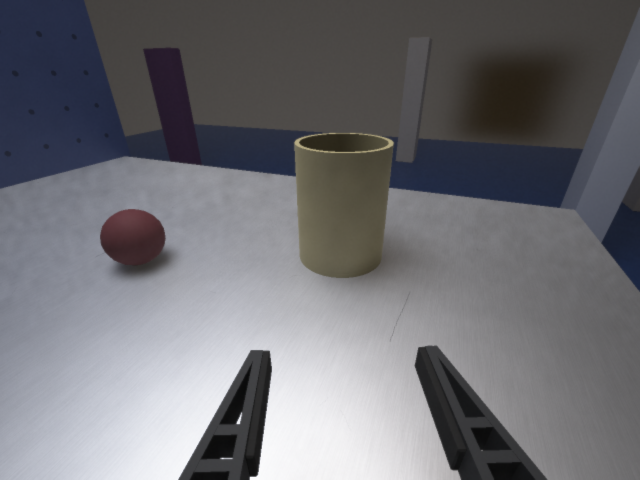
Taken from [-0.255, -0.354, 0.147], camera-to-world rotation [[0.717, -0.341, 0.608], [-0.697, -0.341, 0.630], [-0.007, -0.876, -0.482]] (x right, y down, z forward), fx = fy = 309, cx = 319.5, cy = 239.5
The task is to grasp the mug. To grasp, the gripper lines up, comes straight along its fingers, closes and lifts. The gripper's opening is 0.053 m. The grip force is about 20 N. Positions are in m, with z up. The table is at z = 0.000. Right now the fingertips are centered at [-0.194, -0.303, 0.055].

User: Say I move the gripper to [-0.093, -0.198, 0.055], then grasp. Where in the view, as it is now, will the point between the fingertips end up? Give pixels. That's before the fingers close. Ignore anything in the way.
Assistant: [330, 203]

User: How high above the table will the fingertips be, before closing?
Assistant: 0.055 m

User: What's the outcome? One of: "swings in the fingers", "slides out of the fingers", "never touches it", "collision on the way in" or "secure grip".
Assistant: collision on the way in

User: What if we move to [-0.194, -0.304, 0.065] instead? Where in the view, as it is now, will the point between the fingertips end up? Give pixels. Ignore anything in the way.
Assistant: [345, 338]

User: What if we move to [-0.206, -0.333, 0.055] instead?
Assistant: [395, 442]
